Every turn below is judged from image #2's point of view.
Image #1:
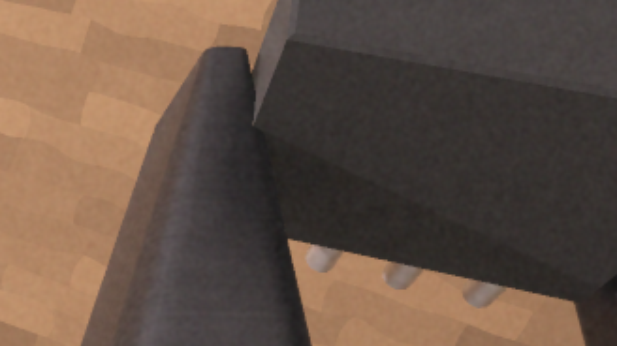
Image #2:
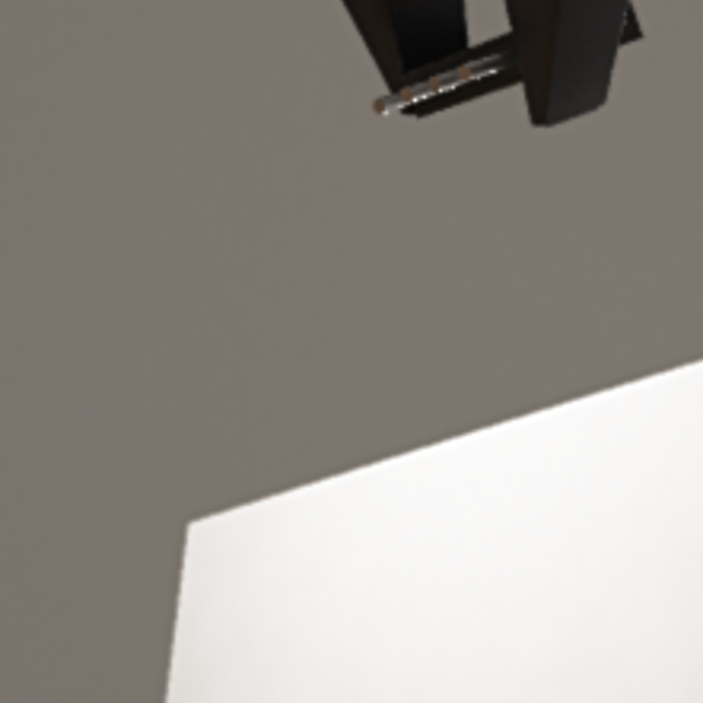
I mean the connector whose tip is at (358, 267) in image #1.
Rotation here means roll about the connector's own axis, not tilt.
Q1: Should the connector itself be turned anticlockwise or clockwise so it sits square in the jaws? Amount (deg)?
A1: clockwise, 16°
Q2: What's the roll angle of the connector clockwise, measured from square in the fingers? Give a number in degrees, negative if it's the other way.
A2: -16
